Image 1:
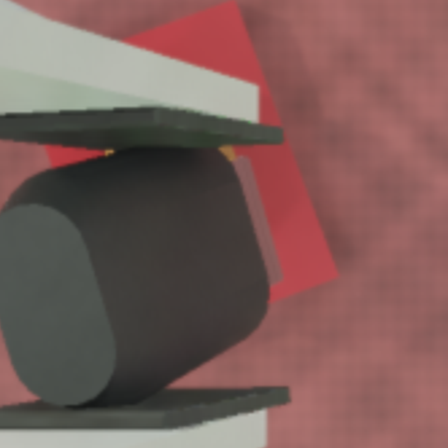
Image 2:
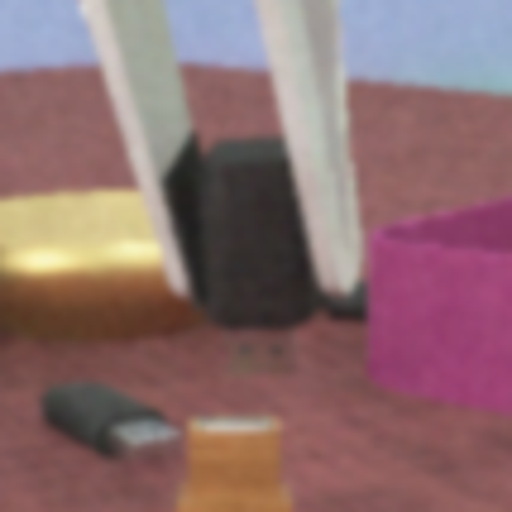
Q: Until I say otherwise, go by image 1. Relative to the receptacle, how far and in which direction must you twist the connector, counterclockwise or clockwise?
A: Twist it 4° counterclockwise.
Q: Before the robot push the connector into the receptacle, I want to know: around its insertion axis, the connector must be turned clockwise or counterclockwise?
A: Counterclockwise
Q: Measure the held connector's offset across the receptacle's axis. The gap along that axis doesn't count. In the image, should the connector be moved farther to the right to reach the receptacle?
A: No
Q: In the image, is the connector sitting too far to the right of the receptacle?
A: Yes
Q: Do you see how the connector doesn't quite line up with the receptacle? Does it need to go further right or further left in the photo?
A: It needs to go further left.
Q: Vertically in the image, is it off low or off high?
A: Low
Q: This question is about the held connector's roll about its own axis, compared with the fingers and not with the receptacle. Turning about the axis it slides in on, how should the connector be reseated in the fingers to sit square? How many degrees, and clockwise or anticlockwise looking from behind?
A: 13 degrees clockwise
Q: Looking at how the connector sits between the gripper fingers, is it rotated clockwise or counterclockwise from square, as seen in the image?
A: Counterclockwise
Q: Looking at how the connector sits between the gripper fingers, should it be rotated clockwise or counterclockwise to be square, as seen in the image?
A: Clockwise
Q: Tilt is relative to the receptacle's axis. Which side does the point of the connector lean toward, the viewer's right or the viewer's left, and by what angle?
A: The viewer's right, 21°
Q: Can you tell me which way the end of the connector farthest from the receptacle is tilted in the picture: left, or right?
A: Left
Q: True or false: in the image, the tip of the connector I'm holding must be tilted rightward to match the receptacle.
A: False
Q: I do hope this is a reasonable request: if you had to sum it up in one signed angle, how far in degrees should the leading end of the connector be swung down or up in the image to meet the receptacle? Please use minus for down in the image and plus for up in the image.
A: -5°
